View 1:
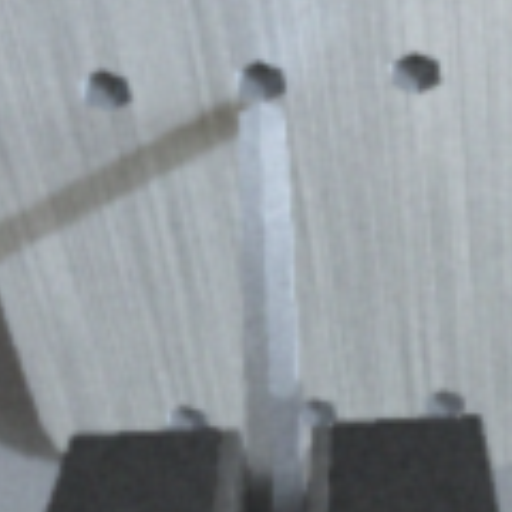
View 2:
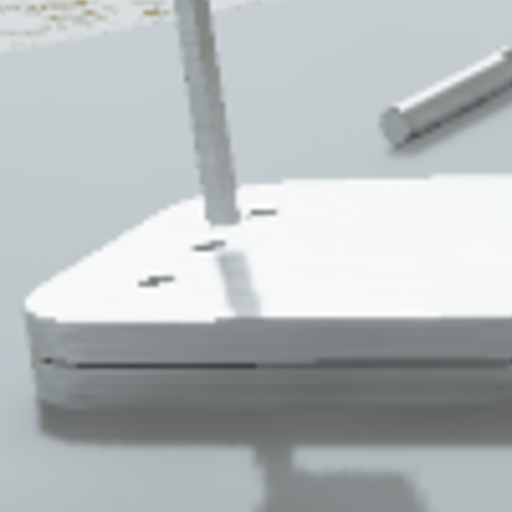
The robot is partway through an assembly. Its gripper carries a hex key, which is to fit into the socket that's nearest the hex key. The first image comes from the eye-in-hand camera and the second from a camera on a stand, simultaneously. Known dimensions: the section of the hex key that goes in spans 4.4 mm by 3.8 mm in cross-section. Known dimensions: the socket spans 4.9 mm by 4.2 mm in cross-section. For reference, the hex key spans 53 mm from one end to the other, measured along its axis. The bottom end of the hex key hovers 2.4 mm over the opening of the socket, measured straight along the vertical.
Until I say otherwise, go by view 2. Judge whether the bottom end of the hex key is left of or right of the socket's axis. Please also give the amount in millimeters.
2.0 mm right
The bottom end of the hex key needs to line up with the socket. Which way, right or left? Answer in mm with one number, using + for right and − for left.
-2.0
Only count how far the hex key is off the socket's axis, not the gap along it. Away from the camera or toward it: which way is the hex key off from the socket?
toward
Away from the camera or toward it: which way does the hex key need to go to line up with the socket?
away
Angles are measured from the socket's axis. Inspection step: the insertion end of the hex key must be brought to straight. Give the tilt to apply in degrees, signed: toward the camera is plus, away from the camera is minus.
-5°
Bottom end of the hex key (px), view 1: x=262, y=119
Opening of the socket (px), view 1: x=260, y=82
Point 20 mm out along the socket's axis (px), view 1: x=246, y=244
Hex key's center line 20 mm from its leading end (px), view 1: x=268, y=275
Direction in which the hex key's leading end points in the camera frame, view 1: [-0.14, -0.63, 0.76]
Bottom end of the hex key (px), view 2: x=224, y=225
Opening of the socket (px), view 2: x=209, y=246
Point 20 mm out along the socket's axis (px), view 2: x=184, y=73
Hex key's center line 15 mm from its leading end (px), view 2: x=205, y=94
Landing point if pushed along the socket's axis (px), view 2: x=227, y=246
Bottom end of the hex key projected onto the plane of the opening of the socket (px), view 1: x=263, y=102
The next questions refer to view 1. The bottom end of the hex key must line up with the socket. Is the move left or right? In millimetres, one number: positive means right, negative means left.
-0.4
